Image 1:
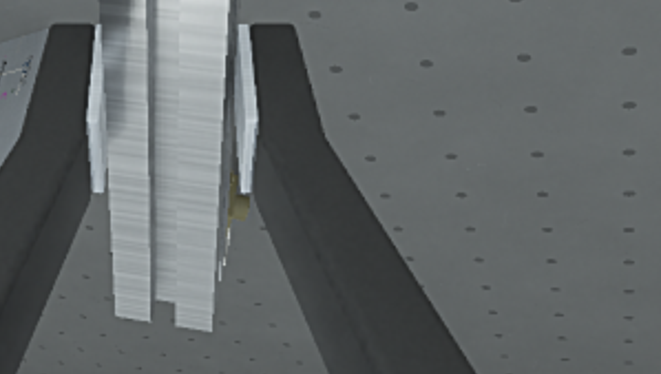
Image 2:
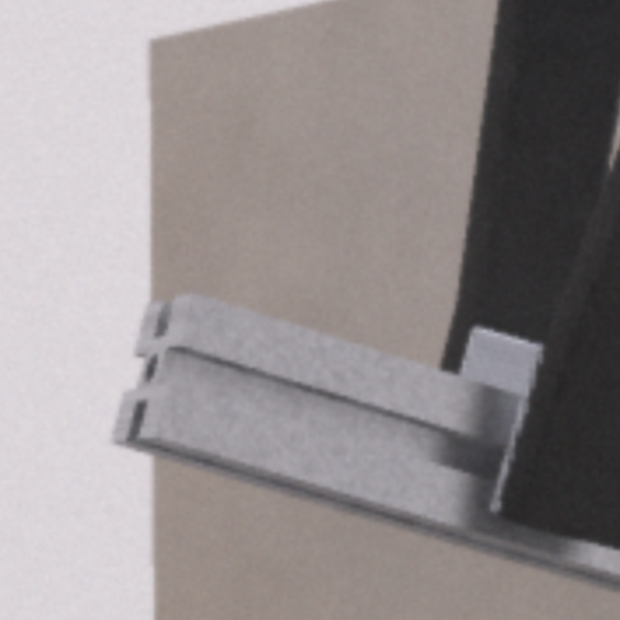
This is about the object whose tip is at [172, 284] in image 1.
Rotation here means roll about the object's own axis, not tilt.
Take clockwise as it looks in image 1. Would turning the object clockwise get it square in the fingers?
no

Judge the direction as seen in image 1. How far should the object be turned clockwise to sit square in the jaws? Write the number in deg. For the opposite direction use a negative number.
-10.4
